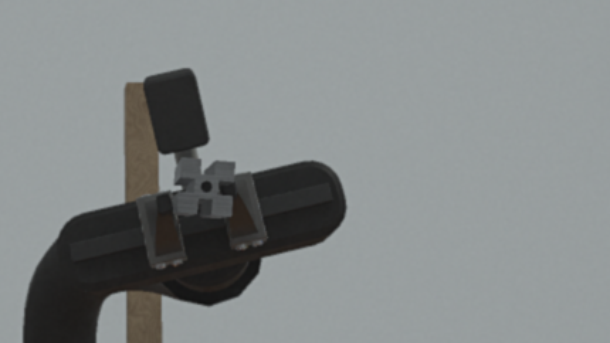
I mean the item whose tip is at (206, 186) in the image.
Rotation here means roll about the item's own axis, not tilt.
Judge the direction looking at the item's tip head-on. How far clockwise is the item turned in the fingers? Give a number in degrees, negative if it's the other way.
18

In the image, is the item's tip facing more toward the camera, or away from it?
toward

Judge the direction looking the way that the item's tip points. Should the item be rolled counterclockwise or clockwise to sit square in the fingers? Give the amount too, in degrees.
18° clockwise

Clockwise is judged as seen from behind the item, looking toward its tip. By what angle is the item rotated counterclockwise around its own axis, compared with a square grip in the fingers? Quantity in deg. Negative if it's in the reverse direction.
18
